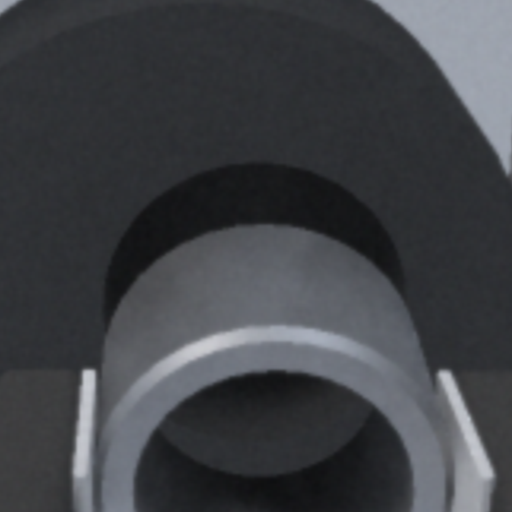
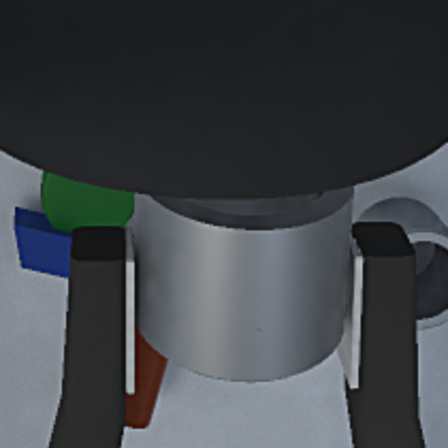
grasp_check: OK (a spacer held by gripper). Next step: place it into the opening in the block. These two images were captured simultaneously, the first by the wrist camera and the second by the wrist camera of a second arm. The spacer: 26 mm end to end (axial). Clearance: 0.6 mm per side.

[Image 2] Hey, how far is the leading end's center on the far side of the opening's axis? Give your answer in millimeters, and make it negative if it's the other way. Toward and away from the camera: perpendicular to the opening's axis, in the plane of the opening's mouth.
+1.3
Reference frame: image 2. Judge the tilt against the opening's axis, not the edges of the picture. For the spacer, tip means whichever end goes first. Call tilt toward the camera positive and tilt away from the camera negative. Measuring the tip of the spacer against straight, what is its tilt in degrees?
+2°
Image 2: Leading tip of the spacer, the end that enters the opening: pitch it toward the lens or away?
Away
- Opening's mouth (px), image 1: (254,306)
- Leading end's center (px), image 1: (260,370)
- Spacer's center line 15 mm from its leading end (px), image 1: (267,437)
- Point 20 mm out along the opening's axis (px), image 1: (265,378)
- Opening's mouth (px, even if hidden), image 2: (248,84)
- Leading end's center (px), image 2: (244,170)
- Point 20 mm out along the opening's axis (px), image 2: (245,203)
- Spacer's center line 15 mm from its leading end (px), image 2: (240,254)
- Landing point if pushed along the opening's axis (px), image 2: (246,81)
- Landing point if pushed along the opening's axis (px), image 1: (252,317)
